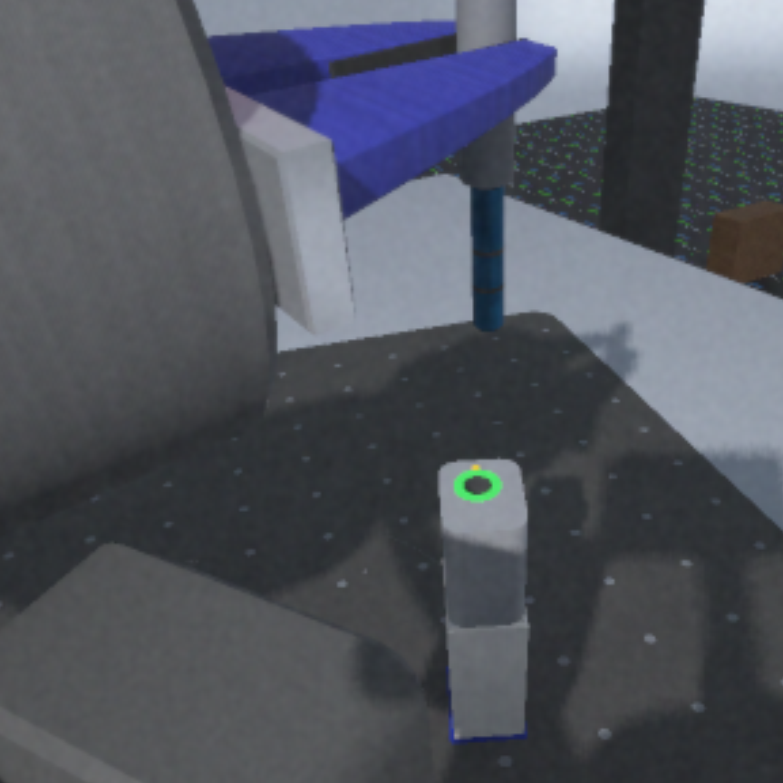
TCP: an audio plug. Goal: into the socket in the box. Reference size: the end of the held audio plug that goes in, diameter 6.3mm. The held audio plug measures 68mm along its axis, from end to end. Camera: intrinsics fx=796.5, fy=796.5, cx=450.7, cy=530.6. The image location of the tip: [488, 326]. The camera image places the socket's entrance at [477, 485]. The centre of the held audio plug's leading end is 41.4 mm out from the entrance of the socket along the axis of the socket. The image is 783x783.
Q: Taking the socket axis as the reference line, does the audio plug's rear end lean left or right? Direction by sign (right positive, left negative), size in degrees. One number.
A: 0

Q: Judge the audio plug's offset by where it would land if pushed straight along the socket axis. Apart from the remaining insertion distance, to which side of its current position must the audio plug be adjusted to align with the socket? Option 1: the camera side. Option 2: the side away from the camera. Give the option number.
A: 1

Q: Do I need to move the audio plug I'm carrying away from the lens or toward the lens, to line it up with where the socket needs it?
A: I need to move it toward the lens.

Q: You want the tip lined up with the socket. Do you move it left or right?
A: Left

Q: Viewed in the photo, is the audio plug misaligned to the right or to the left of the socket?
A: Right
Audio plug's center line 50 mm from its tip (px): [486, 53]
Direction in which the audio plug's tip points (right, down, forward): [0.04, 0.72, 0.70]
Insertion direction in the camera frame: [0.04, 0.72, 0.70]
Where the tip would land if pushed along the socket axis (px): [489, 478]
